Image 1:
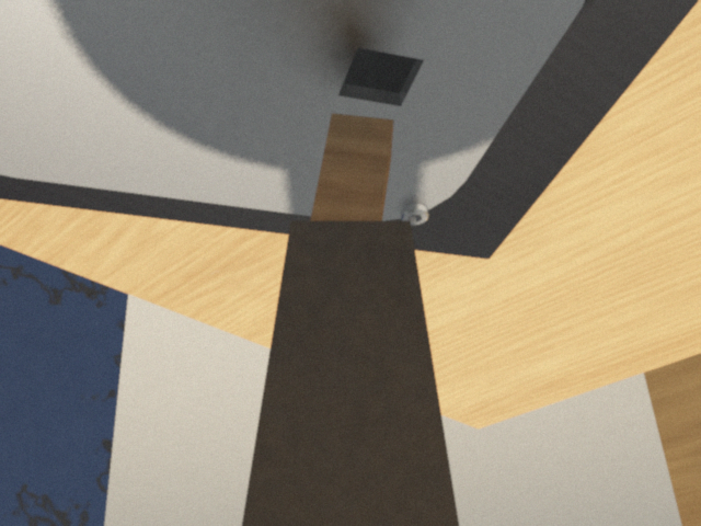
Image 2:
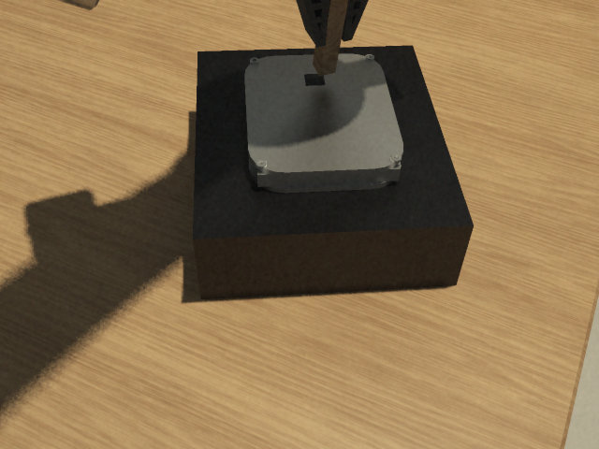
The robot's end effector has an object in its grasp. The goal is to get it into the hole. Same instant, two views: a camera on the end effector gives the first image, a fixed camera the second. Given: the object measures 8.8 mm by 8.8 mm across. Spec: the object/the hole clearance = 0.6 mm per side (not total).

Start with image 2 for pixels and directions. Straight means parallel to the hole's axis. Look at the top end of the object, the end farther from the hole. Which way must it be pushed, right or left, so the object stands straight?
Left

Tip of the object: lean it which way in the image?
Right

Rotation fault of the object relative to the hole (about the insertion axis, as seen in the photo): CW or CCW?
CCW

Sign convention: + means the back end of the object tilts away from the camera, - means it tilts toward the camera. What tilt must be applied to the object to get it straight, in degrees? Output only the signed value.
+10

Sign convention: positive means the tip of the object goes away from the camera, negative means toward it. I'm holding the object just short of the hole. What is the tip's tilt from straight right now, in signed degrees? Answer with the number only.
10

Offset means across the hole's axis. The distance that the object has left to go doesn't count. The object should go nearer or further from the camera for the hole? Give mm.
Further, 1.3 mm.

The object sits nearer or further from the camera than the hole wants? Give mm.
Nearer, 1.3 mm.
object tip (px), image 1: [362, 135]
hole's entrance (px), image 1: [380, 78]
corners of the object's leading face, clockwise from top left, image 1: [331, 111], [393, 118], [391, 158], [333, 151]
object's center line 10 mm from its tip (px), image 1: [353, 191]
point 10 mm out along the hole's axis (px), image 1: [384, 130]
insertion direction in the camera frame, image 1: [-0.05, -0.85, 0.52]
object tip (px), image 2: [323, 68]
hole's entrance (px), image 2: [314, 79]
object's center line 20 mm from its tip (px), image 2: [328, 38]
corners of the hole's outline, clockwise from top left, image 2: [304, 74], [323, 73], [325, 85], [305, 85]
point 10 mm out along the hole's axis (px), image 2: [315, 63]
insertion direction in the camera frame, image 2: [-0.02, 0.68, 0.73]
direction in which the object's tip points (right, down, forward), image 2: [-0.09, 0.54, 0.83]
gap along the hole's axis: 7.8 mm
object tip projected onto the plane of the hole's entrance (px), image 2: [323, 81]
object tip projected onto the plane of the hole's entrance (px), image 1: [359, 95]
